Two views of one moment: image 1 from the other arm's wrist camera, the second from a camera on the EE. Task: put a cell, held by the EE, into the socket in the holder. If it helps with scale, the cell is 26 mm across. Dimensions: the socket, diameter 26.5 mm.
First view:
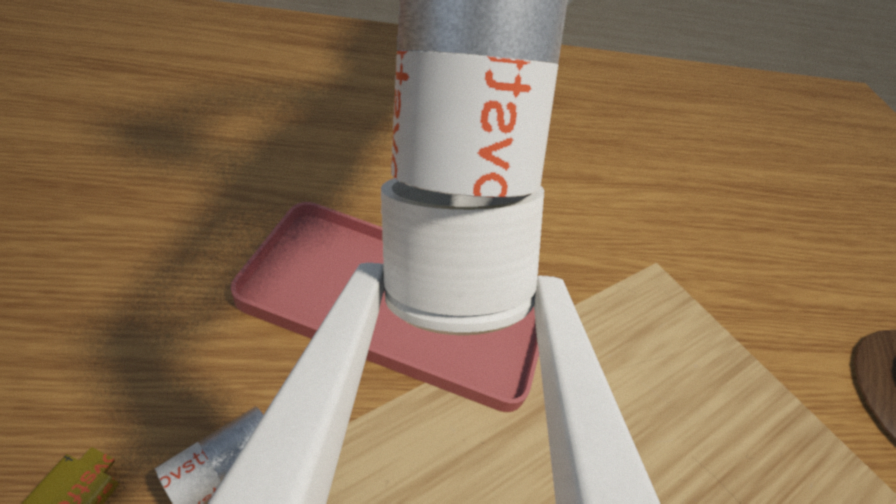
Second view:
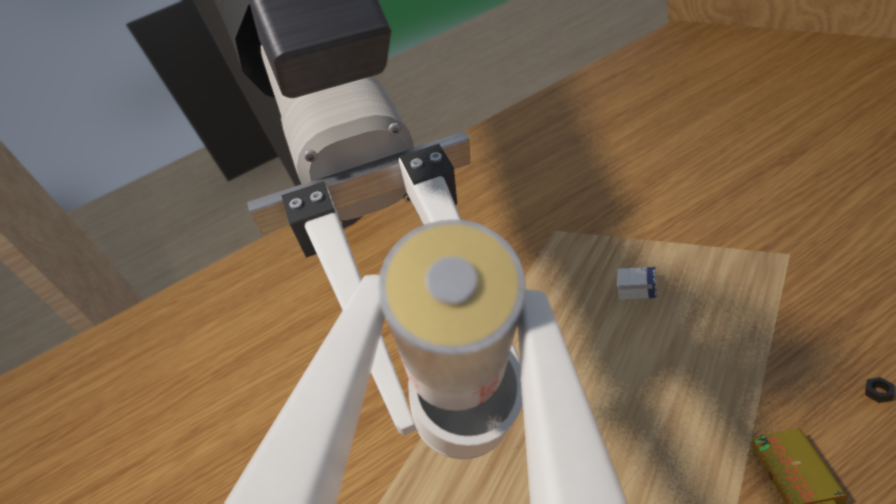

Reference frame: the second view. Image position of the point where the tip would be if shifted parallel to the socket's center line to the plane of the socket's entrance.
(455, 363)
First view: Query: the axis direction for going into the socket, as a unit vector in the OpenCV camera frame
[-0.01, 0.93, 0.36]
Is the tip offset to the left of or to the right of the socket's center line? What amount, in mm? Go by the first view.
0.6 mm right
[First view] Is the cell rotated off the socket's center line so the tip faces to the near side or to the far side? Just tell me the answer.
near side
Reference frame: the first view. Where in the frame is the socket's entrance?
(462, 187)
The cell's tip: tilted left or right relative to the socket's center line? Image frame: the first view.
left
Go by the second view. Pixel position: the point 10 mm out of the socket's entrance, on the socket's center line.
(469, 372)
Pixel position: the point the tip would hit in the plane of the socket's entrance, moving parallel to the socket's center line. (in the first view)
(464, 195)
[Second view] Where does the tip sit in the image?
(455, 359)
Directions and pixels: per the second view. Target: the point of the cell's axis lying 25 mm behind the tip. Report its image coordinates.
(454, 328)
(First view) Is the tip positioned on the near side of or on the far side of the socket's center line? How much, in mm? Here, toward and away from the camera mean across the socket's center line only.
6.3 mm to the near side
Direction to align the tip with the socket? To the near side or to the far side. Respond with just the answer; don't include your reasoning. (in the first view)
far side
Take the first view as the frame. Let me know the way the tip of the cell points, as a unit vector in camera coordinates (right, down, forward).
[-0.09, 0.94, 0.33]
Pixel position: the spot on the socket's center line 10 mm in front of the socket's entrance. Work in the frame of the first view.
(463, 133)
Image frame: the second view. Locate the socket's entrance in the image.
(466, 383)
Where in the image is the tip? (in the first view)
(465, 180)
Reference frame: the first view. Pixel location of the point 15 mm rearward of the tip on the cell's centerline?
(474, 90)
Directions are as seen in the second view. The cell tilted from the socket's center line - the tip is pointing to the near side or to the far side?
far side
